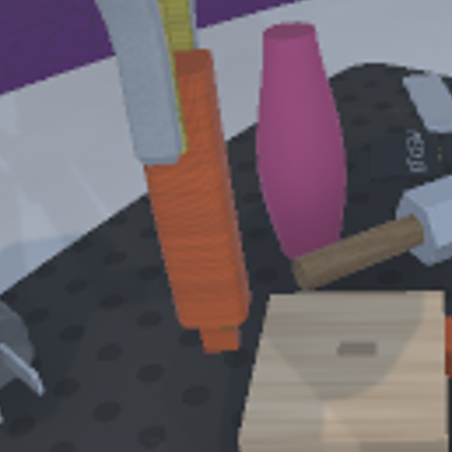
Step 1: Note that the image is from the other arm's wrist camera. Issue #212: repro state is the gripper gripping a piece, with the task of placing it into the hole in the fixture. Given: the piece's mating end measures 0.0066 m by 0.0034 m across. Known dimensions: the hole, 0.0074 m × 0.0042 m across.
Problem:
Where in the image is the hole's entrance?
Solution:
(357, 348)

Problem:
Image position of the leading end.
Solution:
(223, 345)

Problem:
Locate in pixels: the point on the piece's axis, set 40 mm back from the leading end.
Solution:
(185, 162)

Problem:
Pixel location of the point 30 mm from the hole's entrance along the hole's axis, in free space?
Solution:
(346, 216)

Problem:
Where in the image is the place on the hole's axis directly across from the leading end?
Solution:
(356, 333)

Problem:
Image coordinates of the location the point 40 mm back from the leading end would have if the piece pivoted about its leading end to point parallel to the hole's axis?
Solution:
(186, 160)
